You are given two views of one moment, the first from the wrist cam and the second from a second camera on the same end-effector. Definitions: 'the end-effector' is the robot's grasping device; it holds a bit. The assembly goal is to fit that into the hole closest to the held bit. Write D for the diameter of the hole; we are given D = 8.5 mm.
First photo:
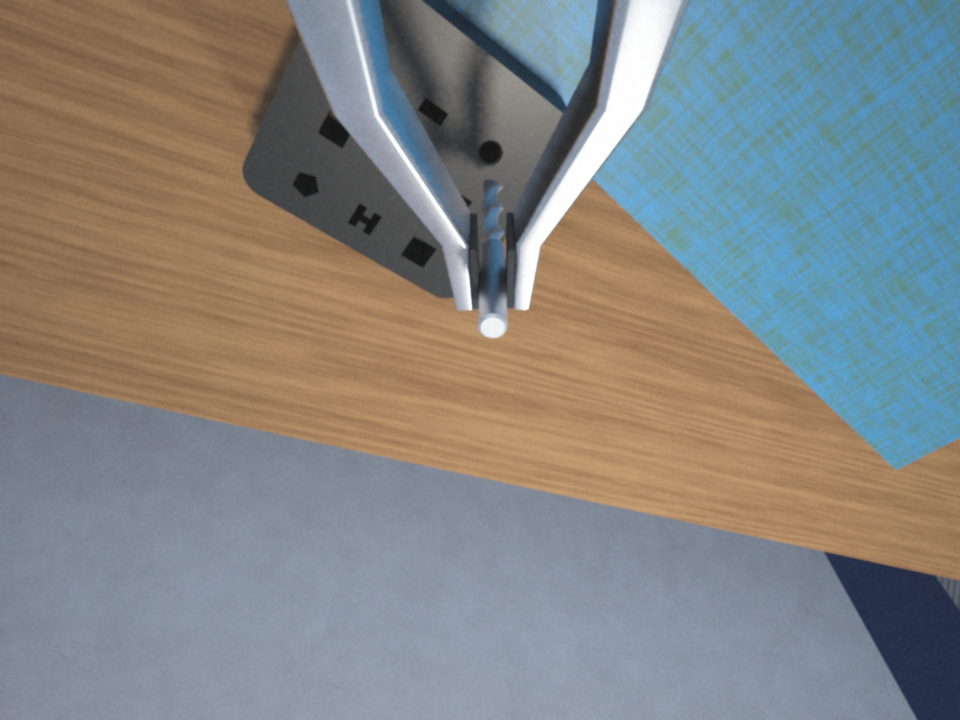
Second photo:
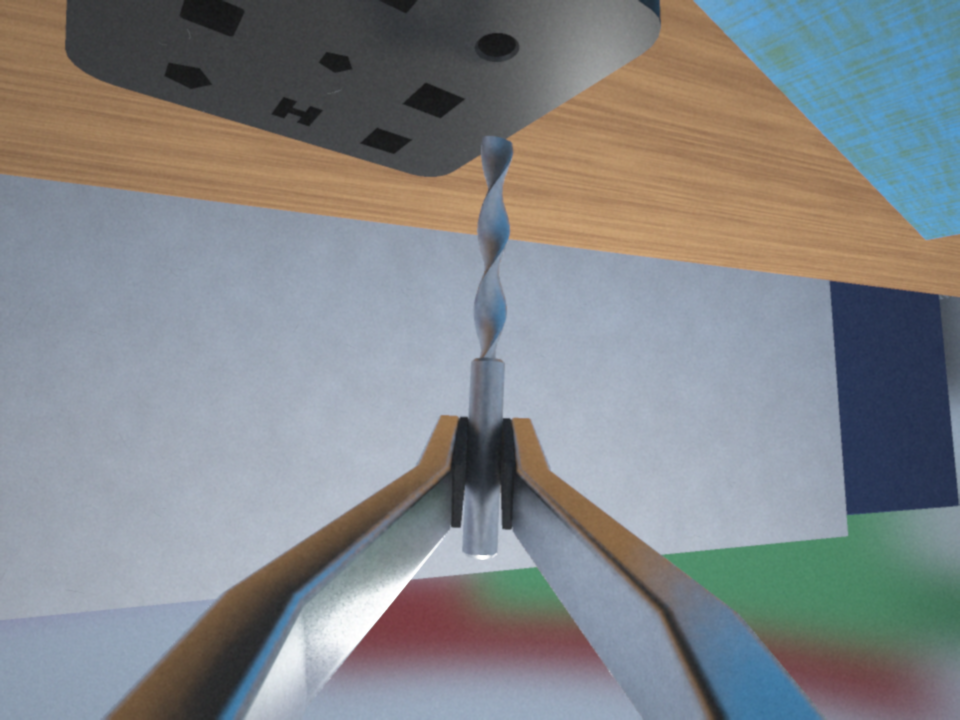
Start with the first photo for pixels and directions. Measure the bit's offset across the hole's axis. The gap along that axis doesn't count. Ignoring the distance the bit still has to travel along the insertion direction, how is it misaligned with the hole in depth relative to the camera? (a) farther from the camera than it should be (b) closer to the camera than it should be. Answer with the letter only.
a
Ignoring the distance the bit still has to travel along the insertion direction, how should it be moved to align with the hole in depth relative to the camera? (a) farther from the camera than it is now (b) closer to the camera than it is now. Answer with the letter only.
b
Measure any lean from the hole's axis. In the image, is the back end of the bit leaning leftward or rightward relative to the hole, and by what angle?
Leftward, 2°
